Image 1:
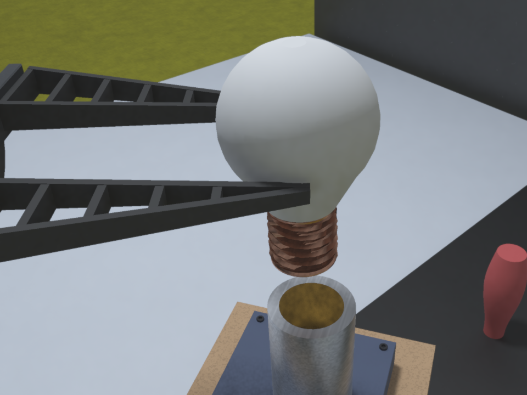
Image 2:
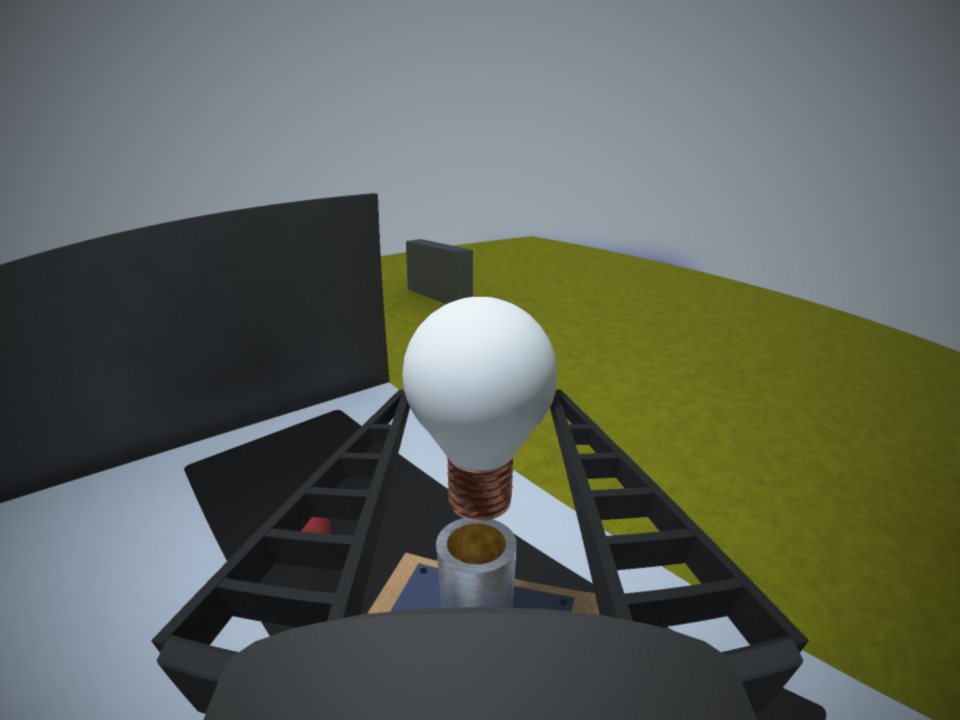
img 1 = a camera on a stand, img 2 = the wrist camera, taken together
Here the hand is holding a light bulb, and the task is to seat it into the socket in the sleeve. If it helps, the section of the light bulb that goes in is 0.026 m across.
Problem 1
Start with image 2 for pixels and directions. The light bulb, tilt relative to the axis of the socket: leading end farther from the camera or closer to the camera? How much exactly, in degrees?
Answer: farther, 1°
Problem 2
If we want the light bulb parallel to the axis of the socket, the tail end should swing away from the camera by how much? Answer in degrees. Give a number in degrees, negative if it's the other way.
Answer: +1
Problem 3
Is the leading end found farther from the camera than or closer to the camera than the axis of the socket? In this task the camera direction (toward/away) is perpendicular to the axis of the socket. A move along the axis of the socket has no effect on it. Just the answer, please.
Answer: closer
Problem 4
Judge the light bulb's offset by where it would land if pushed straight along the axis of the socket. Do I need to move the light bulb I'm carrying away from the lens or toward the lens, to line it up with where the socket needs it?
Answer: I need to move it away from the lens.
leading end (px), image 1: [303, 256]
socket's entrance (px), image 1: [311, 305]
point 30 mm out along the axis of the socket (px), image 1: [310, 247]
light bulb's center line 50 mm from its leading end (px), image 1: [298, 141]
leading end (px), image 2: [480, 501]
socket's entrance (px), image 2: [476, 543]
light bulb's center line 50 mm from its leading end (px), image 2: [480, 393]
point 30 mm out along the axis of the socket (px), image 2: [476, 492]
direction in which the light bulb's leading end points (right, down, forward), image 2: [0.00, 0.91, 0.41]
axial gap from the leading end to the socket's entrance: 0.0273 m
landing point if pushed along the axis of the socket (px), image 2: [480, 547]
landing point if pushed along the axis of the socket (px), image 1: [304, 308]
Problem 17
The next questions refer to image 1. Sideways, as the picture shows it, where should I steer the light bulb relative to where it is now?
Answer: Further right
